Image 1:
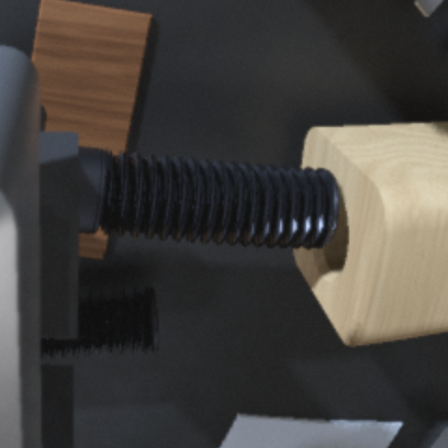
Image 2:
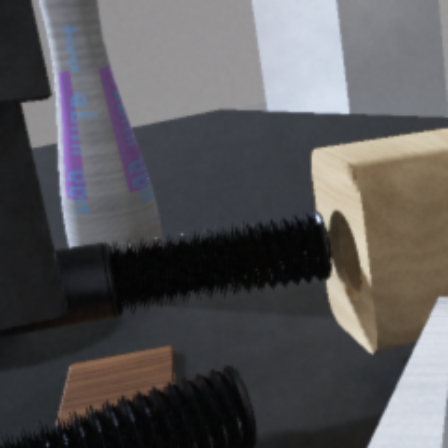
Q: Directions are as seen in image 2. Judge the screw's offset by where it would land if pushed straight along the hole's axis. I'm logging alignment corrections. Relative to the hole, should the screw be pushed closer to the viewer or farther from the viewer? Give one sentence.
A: It should be pushed closer to the viewer.
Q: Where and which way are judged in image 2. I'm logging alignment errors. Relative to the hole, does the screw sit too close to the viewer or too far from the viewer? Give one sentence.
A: It sits too far from the viewer.
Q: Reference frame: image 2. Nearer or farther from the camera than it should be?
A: farther
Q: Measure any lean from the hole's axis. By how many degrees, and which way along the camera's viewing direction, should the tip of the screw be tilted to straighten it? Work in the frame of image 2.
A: 6.2° away from the camera
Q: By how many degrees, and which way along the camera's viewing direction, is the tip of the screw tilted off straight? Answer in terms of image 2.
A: 6.2° toward the camera
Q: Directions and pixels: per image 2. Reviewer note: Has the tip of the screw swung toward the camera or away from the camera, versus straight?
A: The tip has swung 6.2° toward the camera.
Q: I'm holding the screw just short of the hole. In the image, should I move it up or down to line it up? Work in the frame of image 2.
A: down
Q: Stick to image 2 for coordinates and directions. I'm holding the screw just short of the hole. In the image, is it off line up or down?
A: up
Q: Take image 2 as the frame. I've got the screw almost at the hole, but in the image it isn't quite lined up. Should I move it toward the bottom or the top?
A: bottom
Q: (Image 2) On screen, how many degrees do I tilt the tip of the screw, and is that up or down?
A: 2.4°, up
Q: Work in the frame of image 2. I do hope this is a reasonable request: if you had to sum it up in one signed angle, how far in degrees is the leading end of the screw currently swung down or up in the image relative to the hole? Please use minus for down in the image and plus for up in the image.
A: -2.4°
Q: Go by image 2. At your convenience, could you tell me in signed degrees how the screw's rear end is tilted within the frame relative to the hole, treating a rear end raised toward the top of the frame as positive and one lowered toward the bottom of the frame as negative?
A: +2.4°
